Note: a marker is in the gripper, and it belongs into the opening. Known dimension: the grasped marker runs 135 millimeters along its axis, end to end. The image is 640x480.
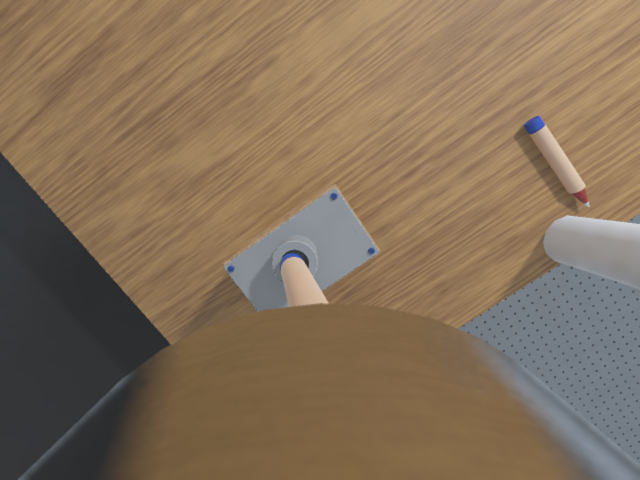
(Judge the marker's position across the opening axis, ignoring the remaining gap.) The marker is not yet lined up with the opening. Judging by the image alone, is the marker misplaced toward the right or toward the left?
Toward the left
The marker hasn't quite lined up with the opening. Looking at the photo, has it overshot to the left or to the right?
It has overshot to the left.
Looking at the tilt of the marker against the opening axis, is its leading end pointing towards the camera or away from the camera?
away
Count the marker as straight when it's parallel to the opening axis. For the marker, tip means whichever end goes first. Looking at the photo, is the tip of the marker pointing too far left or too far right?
It's pointing too far left.
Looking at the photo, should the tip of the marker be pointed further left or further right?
It should be pointed further right.
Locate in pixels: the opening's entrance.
[294, 263]
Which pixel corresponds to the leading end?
[291, 264]
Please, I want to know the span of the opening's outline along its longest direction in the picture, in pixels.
29
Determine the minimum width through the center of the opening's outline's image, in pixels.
28
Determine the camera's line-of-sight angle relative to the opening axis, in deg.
16
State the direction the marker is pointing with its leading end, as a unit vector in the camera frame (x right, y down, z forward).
[-0.19, -0.16, 0.97]
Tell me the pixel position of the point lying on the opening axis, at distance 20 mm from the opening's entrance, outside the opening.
[292, 271]
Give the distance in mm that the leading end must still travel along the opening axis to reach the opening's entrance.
Hard to tell at this size: about 0 to 9 mm. A closer look would help.
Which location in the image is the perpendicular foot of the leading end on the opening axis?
[294, 264]
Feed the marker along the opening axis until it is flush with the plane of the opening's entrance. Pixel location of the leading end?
[292, 263]
